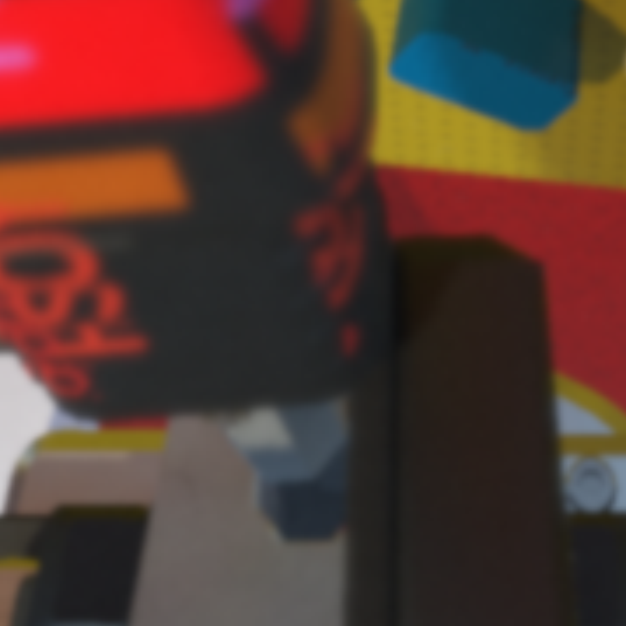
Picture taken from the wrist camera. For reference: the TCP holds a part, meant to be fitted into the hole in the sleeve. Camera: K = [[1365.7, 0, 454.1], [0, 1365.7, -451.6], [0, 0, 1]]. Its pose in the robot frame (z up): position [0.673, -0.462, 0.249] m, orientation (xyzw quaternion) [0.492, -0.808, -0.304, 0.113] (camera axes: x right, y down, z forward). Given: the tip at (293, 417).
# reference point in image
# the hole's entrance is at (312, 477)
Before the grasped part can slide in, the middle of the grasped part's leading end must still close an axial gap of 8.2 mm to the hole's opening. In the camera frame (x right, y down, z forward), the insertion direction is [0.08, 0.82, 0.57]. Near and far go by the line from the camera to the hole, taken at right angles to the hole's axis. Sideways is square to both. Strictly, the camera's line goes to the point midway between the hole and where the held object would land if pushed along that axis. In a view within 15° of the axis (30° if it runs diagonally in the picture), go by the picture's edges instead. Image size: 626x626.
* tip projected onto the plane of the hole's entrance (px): (312, 477)
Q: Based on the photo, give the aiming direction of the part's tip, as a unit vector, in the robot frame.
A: [-0.90, 0.42, -0.10]
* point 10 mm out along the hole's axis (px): (288, 403)
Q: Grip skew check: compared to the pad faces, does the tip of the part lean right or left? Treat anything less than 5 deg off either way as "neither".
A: right
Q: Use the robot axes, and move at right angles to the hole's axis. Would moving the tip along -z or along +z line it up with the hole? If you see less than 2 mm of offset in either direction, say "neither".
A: neither
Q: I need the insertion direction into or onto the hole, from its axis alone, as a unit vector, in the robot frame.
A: [-0.91, 0.42, 0.03]
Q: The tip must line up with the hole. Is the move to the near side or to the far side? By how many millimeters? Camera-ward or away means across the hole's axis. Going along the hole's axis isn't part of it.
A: 0.0 mm
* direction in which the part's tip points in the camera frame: [0.09, 0.74, 0.67]
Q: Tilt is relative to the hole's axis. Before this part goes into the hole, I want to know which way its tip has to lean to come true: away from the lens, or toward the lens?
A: Toward the lens
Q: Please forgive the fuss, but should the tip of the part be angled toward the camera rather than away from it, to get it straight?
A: Yes
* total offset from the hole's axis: 0.0 mm
